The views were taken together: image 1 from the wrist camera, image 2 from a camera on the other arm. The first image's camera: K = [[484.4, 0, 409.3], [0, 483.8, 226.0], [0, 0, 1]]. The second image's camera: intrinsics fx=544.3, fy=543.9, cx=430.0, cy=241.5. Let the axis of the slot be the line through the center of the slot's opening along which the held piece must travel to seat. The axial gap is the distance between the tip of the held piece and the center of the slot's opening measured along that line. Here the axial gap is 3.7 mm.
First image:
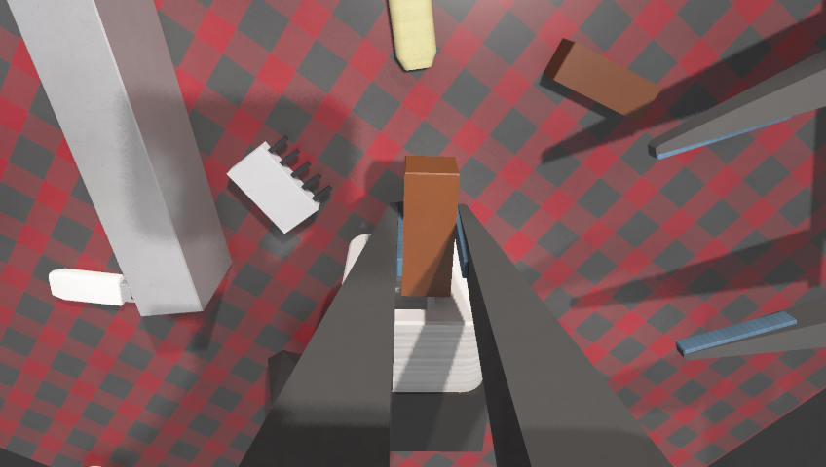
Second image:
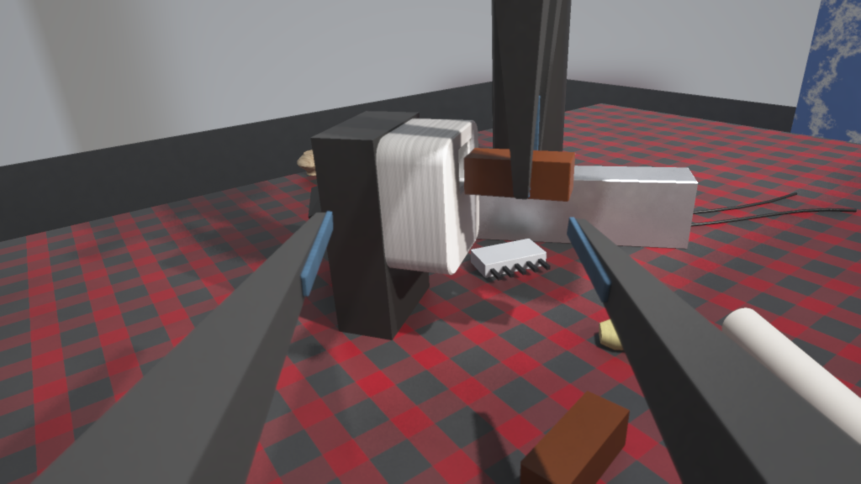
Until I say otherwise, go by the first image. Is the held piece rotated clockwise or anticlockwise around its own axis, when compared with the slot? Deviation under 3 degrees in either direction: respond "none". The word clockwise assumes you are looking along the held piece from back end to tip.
none

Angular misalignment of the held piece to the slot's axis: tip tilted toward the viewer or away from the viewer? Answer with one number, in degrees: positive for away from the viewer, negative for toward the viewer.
0

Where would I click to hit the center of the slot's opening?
(404, 291)

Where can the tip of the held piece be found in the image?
(425, 283)

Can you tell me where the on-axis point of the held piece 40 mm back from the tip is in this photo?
(430, 181)

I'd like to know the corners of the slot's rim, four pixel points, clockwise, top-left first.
(380, 277), (428, 277), (431, 306), (378, 306)

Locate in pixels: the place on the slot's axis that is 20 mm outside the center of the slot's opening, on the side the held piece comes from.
(405, 244)

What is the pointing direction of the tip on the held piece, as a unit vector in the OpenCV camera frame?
[-0.03, 0.89, 0.45]

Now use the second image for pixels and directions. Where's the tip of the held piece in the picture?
(469, 170)

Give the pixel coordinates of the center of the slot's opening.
(465, 166)

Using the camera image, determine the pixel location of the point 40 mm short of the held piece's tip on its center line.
(557, 175)

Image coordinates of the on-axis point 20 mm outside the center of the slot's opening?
(507, 168)

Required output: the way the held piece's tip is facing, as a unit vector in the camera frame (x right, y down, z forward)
[-0.94, -0.10, 0.32]

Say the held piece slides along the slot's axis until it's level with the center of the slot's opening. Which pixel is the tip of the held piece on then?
(461, 170)

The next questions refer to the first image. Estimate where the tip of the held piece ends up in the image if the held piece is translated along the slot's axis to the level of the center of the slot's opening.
(424, 292)

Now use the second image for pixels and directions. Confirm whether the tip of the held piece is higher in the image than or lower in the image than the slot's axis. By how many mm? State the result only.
Lower, 2.1 mm
